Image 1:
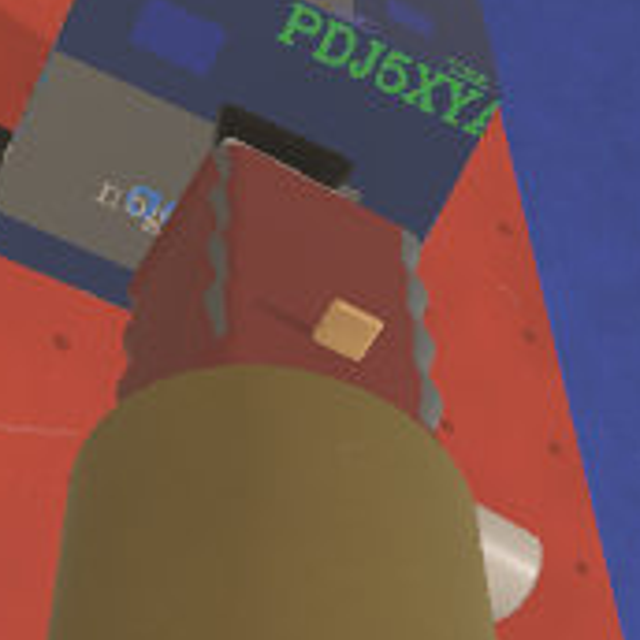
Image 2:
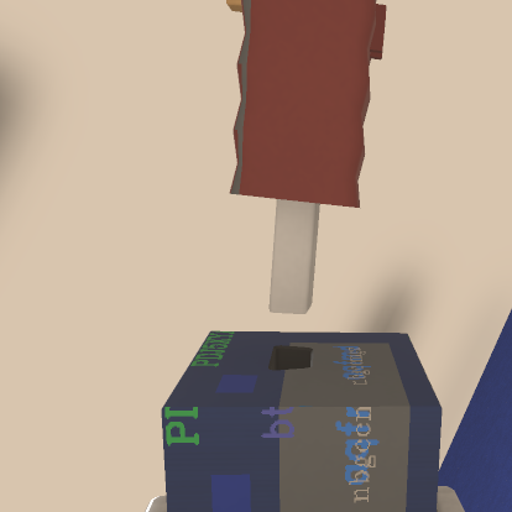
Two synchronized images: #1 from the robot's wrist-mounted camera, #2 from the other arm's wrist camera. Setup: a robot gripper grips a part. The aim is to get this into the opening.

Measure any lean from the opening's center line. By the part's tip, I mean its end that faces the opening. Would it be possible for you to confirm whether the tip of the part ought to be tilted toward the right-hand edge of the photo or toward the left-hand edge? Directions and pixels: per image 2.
It ought to be tilted toward the right-hand edge.
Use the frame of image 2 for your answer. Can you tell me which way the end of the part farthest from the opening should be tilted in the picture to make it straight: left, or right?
Left
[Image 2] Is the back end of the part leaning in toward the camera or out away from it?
away
